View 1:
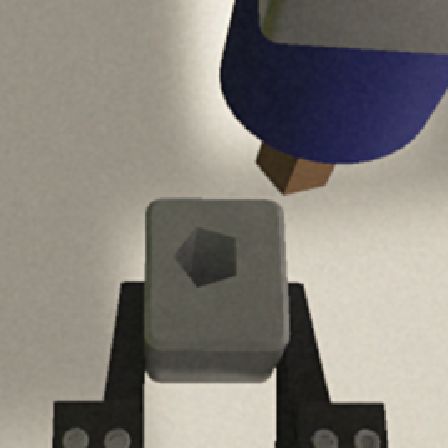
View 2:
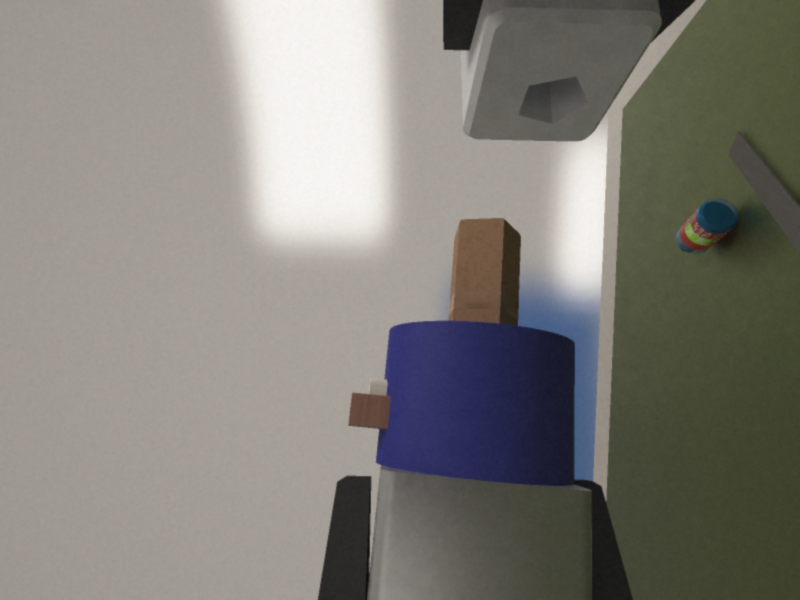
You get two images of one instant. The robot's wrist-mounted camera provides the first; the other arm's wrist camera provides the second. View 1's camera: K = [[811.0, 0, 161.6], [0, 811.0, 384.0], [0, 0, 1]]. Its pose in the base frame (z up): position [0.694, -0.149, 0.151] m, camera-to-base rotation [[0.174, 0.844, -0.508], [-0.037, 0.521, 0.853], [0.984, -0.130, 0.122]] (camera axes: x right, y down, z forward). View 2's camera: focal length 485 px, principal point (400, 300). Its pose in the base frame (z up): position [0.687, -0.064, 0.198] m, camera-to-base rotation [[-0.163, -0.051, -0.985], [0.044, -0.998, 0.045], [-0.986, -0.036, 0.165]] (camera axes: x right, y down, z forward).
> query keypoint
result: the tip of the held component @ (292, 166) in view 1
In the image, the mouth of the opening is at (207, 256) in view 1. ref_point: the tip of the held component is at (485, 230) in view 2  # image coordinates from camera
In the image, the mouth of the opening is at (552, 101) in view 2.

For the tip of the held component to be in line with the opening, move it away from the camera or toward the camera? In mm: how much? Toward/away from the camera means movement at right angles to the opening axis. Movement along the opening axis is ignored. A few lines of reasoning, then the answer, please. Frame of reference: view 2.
View 2: tip at (485, 230), opening at (552, 101)
View 1: tip at (292, 166), opening at (207, 256)
Let g be the gap along the axis, d the offset away from view 2's camera, and s the offset to the right in view 2
s ≈ -14.5 mm
In view 2 it looks 20.9 mm out along the axis: 0.79 g + 0.61 d + 0.05 s = 20.9
In view 1 it looks 18.1 mm out along the axis: 0.44 g + 0.82 d - 0.38 s = 18.1
Solving: g = 26.5 mm, d = 1.1 mm
Answer: toward, 1.1 mm
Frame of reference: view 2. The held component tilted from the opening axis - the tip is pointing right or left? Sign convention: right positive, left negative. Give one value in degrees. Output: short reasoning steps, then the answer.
Tip at (485, 230)
50 mm back along its center line: (470, 500)
If it were straight, that would be at (496, 503)
The difference has a component of 26.6 px left
At about 5.97 px/mm, that's 26.6 / 5.97 = 4.5 mm
Its back end leans asin(4.5 / 50) = 5° that way, so its tip points right
Answer: 5
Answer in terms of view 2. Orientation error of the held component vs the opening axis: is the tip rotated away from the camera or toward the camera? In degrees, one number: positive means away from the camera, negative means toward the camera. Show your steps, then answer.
Tip at (485, 230)
50 mm back along its center line: (470, 500)
If it were straight, that would be at (496, 503)
The difference has a component of 1.0 px away from the camera
At about 0.83 px/mm, that's 1.0 / 0.83 = 1.2 mm
Its back end leans asin(1.2 / 50) = 1° that way, so its tip points toward the camera
Answer: -1
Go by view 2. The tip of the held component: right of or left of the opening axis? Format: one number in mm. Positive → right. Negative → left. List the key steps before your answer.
Tip at (485, 230), opening at (552, 101)
Gap along the axis ≈ 26.4 mm
Pushed straight in, it lands at (481, 117)
Its miss has a component of 72.4 px left
Scale that way ≈ 4.99 px/mm
Offset = 72.4 / 4.99 = 14.5 mm
Answer: -14.5
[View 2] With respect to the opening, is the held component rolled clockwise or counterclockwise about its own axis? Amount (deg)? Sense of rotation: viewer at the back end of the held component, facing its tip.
0 deg
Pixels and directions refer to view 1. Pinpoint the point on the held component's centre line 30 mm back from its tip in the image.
(342, 45)
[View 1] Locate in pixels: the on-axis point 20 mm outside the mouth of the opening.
(214, 209)
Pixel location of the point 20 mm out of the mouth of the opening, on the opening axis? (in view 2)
(560, 188)
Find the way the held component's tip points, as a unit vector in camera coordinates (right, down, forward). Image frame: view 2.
[0.10, -0.96, 0.25]
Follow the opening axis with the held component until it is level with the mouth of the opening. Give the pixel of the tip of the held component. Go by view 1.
(271, 234)
